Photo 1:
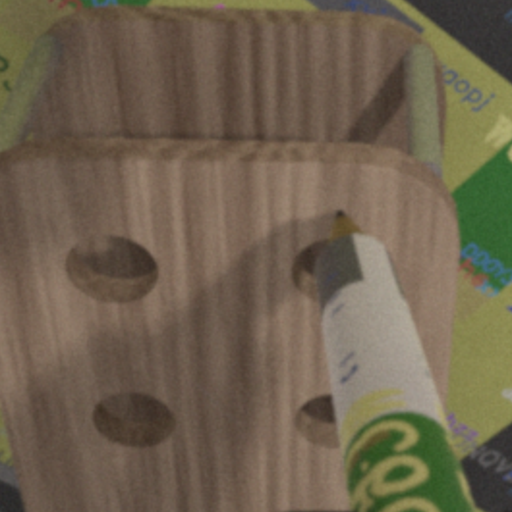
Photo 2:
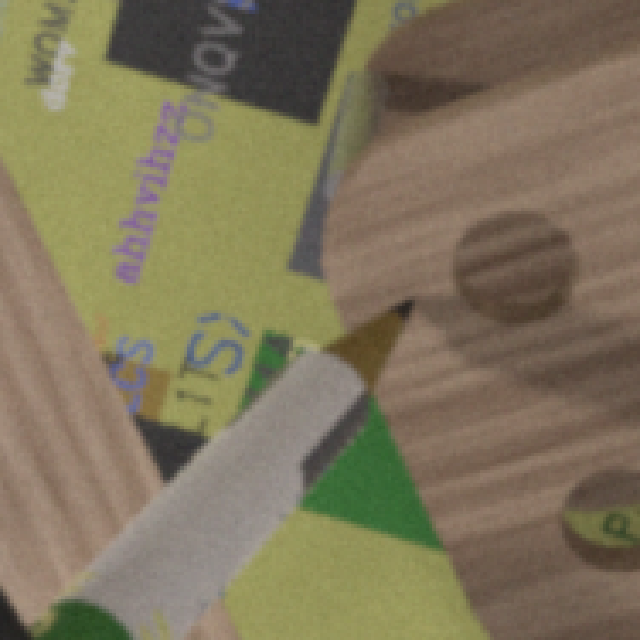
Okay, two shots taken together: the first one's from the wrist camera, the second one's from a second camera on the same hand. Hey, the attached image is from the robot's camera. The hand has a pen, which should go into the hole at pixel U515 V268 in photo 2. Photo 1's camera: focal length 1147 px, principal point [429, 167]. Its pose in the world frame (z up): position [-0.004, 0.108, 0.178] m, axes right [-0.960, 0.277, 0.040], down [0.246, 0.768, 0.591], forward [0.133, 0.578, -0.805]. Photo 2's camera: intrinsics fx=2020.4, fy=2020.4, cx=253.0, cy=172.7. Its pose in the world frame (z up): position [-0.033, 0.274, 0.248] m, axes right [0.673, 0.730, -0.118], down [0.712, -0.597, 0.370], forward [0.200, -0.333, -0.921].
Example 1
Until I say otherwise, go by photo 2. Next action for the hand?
Tilt the pen's tail end 20° right and 3° towards the camera, pivoting on its leading end. Move the pen 11.0 mm right and 4.4 mm towards the camera. Then guide it straight in.
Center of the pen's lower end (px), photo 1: [340, 213]
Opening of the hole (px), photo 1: [336, 272]
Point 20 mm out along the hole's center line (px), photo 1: [333, 370]
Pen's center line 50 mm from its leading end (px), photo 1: [378, 371]
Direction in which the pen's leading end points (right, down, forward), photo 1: [-0.15, -0.29, 0.95]
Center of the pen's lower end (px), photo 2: [411, 301]
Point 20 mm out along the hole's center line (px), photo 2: [515, 352]
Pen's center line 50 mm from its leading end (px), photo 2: [193, 539]
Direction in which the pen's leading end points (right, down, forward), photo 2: [0.45, -0.37, 0.81]
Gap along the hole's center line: 0.3 mm
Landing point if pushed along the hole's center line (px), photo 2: [411, 299]
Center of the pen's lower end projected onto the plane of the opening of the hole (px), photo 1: [340, 211]
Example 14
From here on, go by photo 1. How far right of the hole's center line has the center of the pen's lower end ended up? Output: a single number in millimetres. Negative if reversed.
0.2
